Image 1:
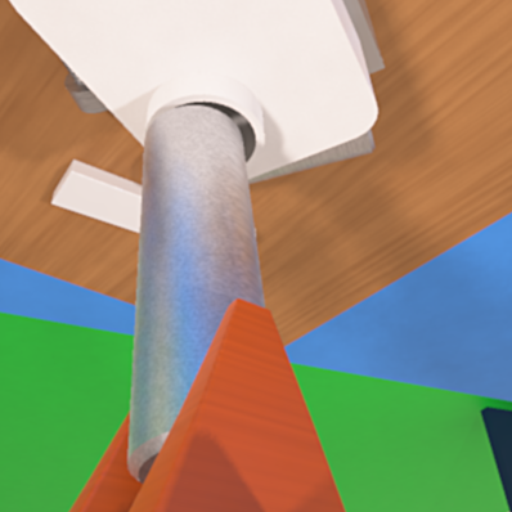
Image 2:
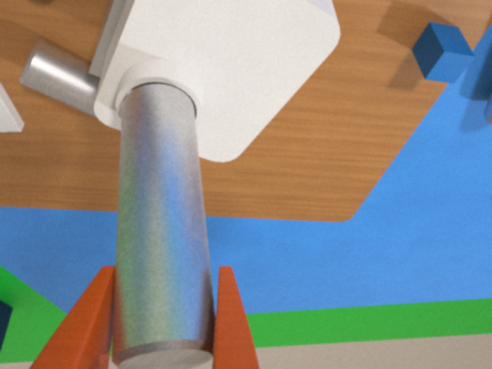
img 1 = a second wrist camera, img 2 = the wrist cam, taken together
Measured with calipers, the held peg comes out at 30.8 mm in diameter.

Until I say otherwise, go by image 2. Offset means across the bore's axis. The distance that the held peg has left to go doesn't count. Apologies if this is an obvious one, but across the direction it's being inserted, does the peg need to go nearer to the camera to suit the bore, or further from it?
further
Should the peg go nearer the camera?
No
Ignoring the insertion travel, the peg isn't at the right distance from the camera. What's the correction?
Move it farther from the camera.
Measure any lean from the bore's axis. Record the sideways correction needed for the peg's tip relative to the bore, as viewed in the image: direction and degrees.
Right, 6°
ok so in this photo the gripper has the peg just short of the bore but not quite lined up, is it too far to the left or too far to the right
too far to the left
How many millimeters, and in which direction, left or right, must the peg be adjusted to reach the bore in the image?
1 mm, right
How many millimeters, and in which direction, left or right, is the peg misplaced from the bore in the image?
1 mm, left
